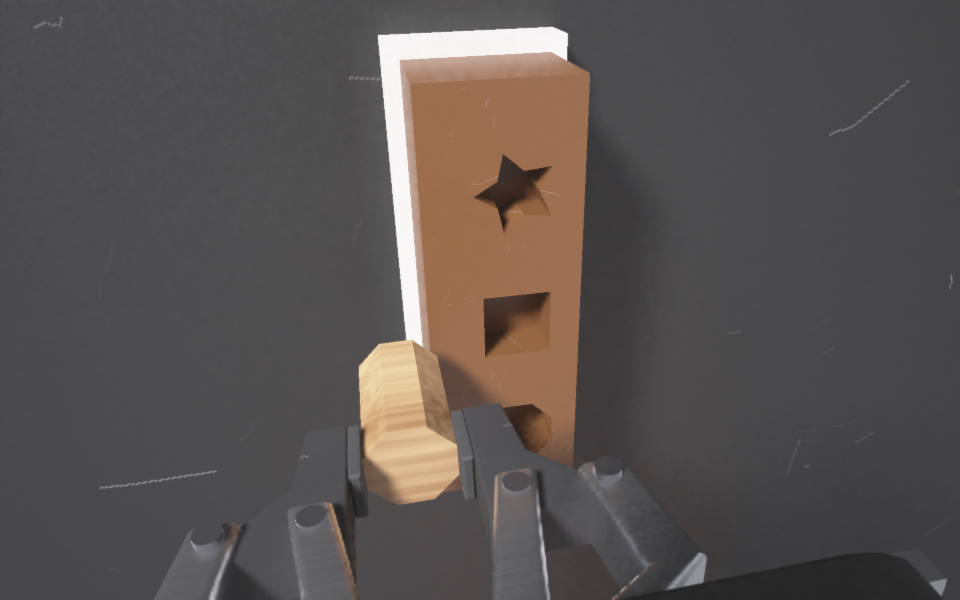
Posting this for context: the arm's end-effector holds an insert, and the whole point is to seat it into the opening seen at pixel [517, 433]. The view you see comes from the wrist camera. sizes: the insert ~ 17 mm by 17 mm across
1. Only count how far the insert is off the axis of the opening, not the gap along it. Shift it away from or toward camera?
Away
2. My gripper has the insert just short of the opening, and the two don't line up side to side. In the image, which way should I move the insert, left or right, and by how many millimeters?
Right, 24 mm
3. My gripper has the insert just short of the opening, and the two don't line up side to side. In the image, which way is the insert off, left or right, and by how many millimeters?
Left, 24 mm
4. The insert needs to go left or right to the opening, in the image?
Right
